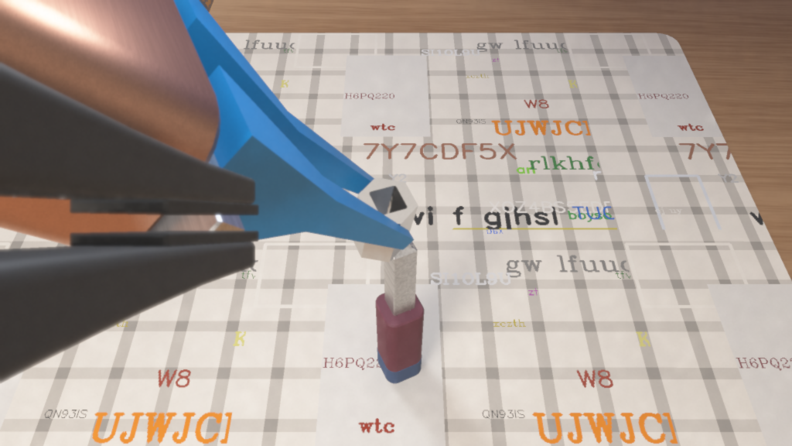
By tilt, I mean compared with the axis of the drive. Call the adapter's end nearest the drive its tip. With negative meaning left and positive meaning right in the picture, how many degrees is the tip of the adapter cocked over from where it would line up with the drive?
-9°

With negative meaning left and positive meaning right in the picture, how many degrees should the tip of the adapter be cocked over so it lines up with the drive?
9°

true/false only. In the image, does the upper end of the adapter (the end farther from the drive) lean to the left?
false

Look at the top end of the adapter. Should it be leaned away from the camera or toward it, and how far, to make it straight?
Away from the camera, 4 degrees

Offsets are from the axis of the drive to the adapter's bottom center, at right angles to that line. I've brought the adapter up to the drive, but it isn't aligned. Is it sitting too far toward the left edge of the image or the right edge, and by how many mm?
The left edge, 8 mm

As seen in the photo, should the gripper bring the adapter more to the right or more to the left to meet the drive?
It should bring it more to the right.
